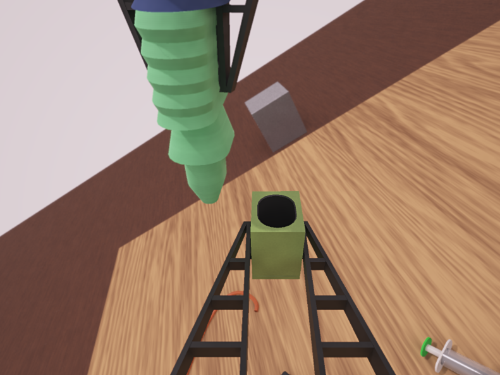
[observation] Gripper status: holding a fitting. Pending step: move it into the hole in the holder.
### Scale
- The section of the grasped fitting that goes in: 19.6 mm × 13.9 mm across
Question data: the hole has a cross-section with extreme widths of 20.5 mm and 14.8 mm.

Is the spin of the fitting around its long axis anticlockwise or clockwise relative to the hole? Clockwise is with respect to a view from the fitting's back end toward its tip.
Clockwise
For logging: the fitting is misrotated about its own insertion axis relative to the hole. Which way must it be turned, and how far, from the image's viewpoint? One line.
counterclockwise 4 degrees
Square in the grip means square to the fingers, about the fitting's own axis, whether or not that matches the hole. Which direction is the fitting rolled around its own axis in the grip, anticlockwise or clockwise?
Anticlockwise
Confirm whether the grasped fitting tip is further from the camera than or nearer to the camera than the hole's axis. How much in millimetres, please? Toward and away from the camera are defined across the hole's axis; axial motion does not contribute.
7.5 mm further
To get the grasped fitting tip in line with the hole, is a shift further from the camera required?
No
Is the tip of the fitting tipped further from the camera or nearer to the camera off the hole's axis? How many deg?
0°
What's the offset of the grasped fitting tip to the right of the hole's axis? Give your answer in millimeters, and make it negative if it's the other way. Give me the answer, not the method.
-26.7
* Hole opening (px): (276, 210)
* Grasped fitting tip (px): (210, 196)
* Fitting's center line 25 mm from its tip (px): (203, 141)
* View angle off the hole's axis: 51°
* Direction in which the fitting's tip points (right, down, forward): [0.01, 0.76, 0.65]
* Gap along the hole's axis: 2.7 mm
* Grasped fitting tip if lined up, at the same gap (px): (276, 204)
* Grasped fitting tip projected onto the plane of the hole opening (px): (211, 202)
